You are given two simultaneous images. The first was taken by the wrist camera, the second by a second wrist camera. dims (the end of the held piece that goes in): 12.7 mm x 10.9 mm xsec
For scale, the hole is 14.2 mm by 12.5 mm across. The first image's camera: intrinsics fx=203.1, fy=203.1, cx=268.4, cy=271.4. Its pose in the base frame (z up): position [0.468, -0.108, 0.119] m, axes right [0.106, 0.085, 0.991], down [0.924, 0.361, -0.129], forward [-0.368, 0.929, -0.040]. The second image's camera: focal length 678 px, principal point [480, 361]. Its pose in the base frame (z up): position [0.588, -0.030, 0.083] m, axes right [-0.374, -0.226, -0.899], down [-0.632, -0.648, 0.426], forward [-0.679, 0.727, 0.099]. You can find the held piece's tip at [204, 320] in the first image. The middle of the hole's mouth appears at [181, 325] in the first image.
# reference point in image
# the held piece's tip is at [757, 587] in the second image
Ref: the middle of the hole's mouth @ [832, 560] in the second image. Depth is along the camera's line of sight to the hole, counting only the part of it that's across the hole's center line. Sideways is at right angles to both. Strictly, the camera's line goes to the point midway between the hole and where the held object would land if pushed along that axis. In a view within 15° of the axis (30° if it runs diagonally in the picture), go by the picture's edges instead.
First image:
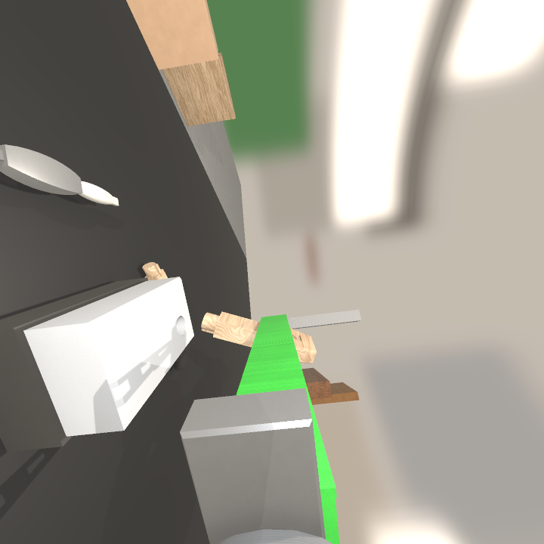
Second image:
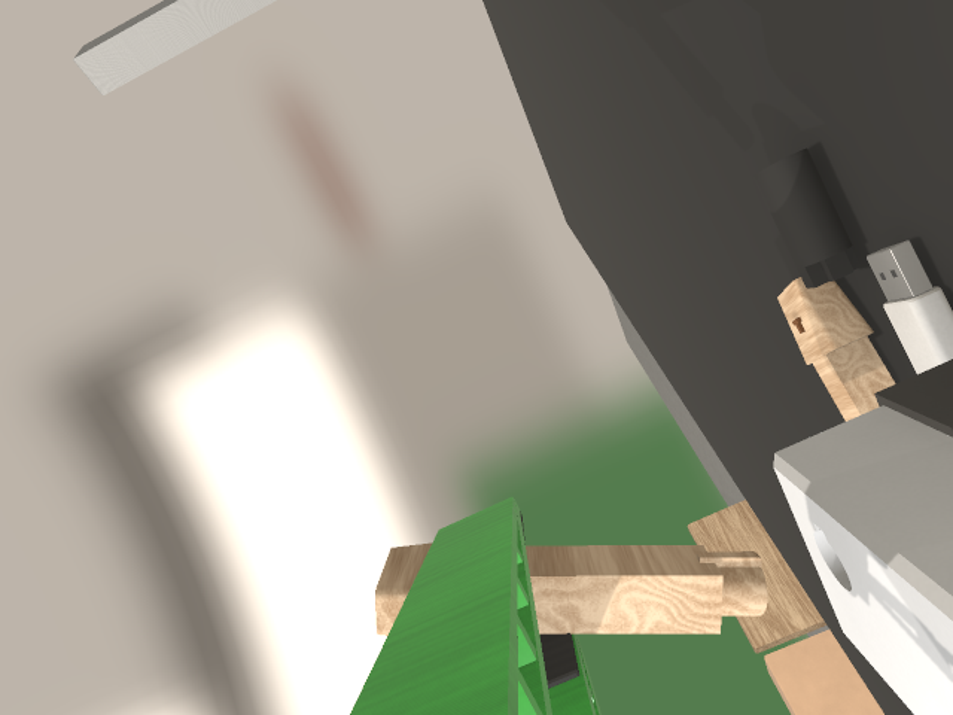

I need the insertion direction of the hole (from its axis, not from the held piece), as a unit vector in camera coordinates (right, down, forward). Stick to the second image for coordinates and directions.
[0.90, -0.43, -0.10]

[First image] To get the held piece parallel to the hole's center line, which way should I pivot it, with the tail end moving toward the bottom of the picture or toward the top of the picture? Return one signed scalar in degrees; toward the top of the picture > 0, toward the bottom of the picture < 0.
22

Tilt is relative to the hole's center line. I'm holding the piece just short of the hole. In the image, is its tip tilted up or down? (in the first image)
Up

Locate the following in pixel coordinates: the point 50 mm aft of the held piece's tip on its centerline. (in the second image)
[513, 588]

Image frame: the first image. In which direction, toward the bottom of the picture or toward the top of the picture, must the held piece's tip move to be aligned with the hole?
Down

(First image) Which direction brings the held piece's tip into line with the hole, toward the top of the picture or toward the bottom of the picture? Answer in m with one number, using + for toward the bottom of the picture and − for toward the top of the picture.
0.001

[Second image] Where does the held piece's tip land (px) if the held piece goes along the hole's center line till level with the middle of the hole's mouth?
[827, 558]

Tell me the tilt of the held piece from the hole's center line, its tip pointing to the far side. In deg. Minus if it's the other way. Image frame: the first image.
-11

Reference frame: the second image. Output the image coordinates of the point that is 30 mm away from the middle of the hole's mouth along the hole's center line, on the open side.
[692, 619]

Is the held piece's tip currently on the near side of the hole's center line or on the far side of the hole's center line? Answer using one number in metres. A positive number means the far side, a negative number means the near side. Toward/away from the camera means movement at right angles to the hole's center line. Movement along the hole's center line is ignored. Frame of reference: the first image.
0.002

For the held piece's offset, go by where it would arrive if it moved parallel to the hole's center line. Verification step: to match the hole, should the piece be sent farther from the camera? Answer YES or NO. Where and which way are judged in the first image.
NO

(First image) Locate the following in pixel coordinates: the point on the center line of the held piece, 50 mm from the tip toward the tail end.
[274, 339]

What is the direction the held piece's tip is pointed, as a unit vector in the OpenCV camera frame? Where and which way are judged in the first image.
[-0.96, -0.28, -0.07]

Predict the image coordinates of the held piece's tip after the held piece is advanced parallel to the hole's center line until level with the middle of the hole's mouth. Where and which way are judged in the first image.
[182, 322]
